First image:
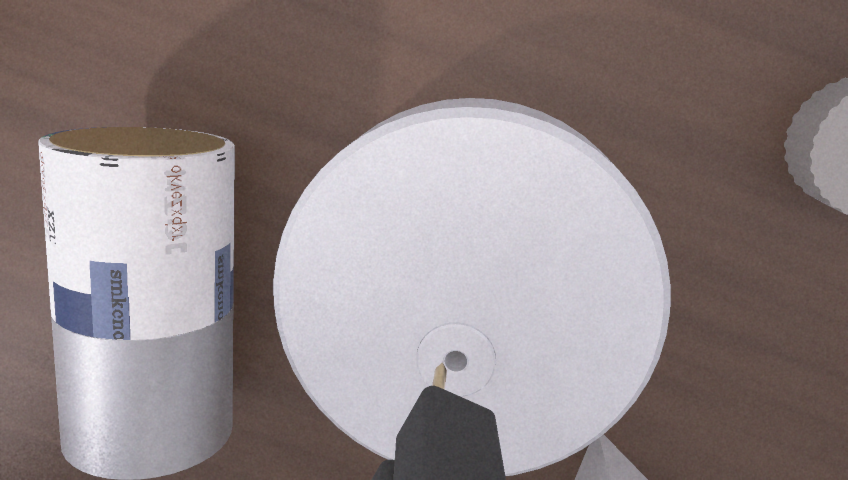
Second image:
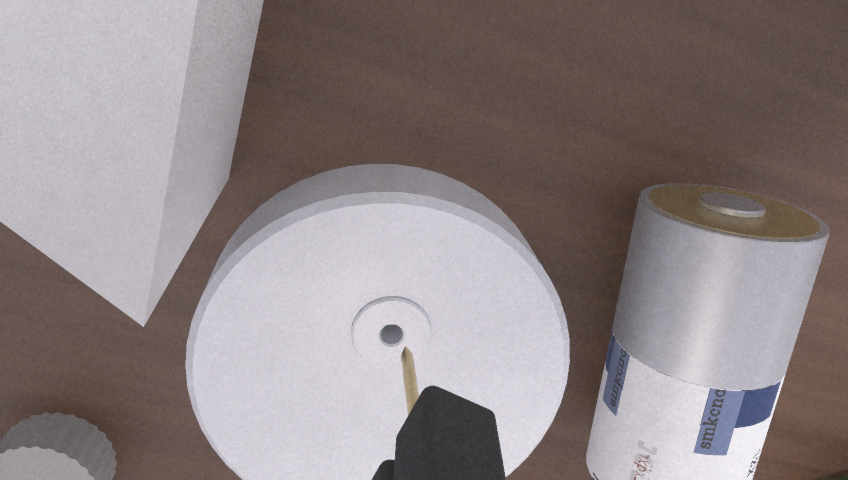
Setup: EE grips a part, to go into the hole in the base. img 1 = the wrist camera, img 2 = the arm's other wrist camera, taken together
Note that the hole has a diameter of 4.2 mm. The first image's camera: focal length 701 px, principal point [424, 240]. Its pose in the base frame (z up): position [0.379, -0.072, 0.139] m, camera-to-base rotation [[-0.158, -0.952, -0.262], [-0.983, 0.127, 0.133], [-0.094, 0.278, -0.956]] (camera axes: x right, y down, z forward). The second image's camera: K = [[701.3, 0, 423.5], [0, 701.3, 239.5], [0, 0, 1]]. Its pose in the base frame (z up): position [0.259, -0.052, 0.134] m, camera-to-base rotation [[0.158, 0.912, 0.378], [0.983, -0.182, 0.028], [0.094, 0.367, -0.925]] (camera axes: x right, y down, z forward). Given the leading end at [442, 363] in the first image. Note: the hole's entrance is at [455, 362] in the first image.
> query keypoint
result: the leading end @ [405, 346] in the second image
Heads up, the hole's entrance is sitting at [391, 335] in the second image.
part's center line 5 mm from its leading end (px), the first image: [440, 375]
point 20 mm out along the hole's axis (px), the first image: [449, 418]
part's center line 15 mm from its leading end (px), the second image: [412, 394]
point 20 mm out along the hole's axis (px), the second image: [398, 398]
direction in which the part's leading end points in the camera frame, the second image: [-0.09, -0.37, 0.93]
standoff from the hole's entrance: 2.7 mm
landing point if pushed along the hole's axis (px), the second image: [404, 339]
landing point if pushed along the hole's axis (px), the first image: [443, 356]
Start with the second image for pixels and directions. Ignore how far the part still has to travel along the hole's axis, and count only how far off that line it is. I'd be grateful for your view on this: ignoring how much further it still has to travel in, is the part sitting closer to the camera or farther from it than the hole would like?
farther
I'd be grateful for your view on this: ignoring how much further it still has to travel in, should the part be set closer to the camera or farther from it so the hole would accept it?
closer
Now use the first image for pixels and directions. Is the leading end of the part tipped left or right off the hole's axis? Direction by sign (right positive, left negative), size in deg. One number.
0
